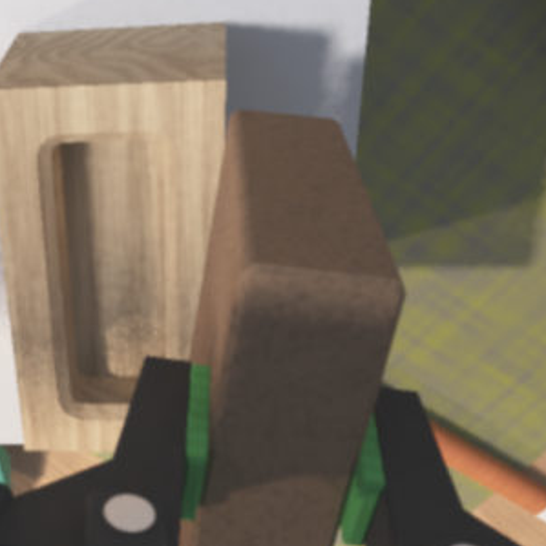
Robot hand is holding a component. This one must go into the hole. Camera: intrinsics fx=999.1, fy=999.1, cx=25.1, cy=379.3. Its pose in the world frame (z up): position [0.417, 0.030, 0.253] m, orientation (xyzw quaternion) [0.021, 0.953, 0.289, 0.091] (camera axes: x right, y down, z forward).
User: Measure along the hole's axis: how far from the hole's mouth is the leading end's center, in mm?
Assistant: 1.6 mm

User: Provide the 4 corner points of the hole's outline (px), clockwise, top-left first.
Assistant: (48, 147), (161, 144), (166, 412), (70, 410)

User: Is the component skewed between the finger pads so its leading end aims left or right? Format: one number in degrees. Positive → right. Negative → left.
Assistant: -0.5

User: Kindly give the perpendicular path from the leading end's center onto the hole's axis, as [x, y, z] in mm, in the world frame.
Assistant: [22.2, 5.0, 0.0]

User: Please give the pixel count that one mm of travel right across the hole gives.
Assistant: 6.3

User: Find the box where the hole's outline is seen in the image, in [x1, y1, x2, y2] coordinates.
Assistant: [48, 144, 166, 412]

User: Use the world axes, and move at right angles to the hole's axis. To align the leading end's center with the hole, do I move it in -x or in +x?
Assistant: +x

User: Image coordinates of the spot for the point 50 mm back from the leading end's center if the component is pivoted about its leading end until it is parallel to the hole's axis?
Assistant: (268, 475)

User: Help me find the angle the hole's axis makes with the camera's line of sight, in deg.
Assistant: 29.1 deg

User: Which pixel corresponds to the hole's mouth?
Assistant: (111, 289)

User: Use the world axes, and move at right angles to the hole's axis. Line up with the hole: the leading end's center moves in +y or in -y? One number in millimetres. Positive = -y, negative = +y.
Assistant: -5.0

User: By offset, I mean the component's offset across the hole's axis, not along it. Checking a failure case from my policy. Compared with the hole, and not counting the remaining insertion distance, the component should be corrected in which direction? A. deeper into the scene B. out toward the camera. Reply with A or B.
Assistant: A

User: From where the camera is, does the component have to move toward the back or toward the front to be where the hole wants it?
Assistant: back

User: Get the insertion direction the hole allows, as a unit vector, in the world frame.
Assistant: [0.00, 0.00, -1.00]

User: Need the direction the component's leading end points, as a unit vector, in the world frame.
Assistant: [0.01, 0.06, -1.00]

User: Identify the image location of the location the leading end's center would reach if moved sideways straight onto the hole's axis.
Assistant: (110, 294)

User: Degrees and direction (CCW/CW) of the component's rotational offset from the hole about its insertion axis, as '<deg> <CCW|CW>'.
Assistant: 8.3 CW

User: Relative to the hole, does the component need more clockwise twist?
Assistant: No.

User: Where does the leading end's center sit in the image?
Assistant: (256, 264)

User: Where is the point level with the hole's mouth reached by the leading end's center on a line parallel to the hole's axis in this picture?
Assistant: (256, 259)

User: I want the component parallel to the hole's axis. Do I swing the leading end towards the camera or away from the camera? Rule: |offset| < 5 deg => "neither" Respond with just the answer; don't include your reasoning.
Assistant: neither
